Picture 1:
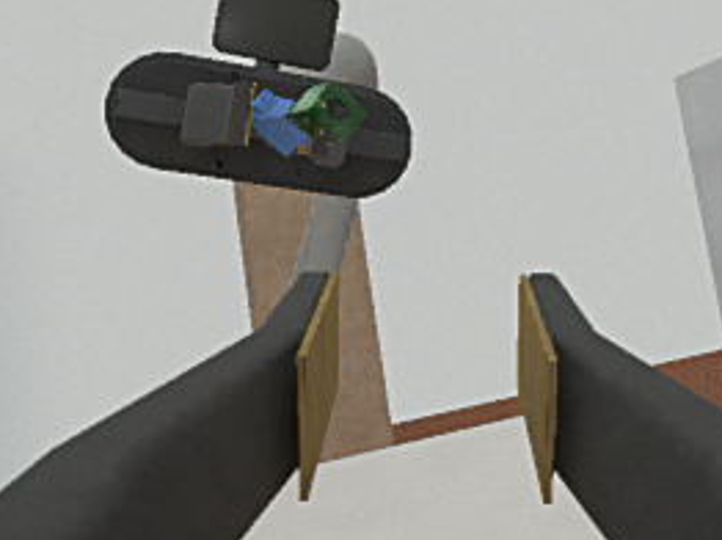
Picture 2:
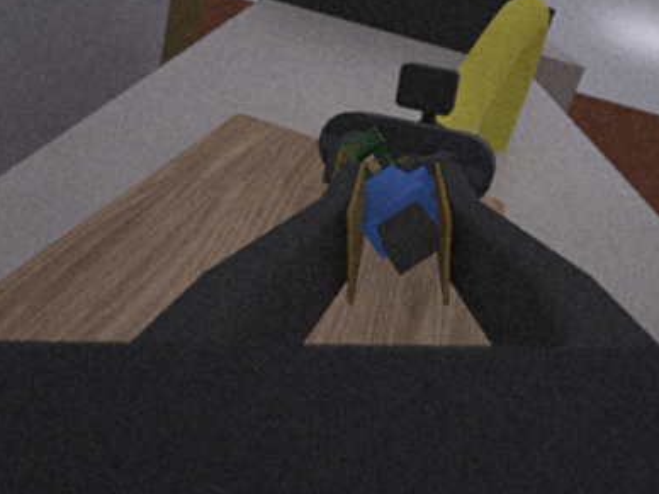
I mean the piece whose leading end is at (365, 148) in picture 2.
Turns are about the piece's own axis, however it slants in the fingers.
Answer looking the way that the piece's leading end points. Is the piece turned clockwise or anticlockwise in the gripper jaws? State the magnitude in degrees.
30 degrees anticlockwise
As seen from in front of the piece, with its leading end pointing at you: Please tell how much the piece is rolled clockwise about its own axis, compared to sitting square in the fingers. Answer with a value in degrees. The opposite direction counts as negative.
+30
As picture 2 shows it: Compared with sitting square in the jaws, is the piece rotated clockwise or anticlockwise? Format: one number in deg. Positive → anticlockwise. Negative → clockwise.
+30
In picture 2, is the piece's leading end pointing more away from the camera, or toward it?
Away
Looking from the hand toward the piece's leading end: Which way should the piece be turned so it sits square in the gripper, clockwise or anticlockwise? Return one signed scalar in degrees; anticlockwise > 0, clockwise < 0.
-30
